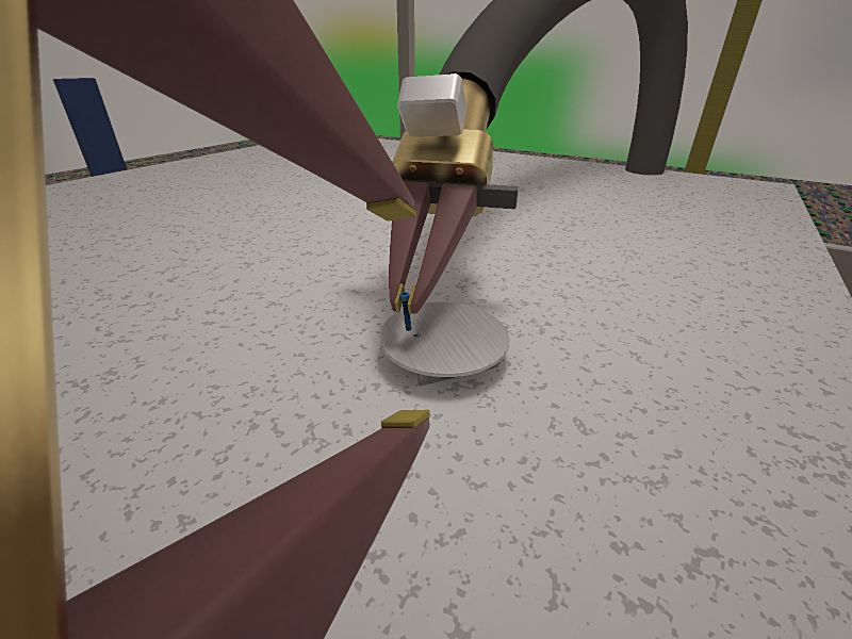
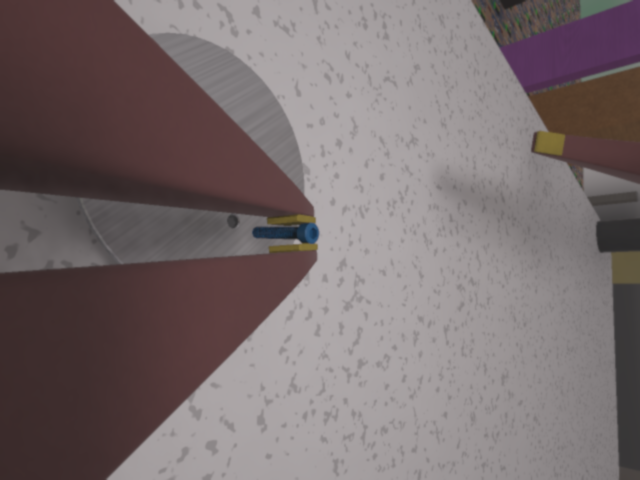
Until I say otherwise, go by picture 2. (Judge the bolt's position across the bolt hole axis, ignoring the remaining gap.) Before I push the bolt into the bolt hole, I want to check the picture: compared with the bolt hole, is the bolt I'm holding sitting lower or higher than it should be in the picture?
lower

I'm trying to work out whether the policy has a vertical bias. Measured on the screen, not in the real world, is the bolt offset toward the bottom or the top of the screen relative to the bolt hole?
Bottom

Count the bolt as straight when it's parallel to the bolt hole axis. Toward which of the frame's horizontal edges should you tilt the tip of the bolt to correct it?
Toward the bottom edge

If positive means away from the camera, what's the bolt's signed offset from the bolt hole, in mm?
+3.7 mm

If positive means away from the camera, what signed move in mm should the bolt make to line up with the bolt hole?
-3.7 mm
